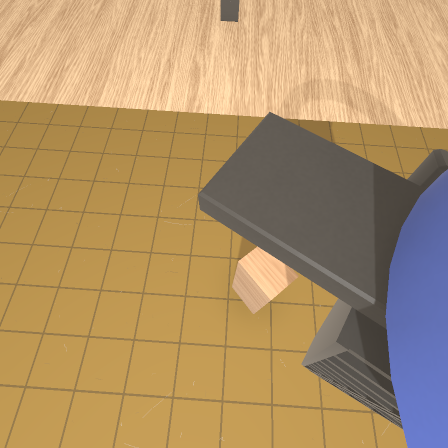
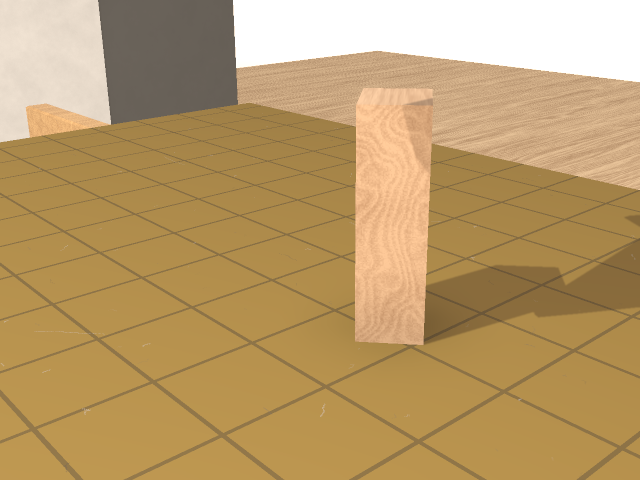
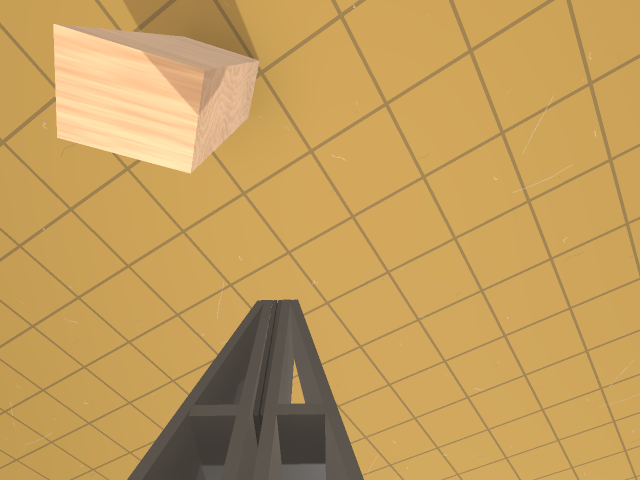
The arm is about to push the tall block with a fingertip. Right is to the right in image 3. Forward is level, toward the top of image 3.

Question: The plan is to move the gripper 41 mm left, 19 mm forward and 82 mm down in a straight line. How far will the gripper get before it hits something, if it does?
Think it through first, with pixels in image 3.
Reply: Path of the gripper's tip: (280, 328) to (196, 158)
Height above the table: 161 mm to 79 mm
After 68 mm, a finger hits the tall block at (190, 173).
Answer: About 68 mm
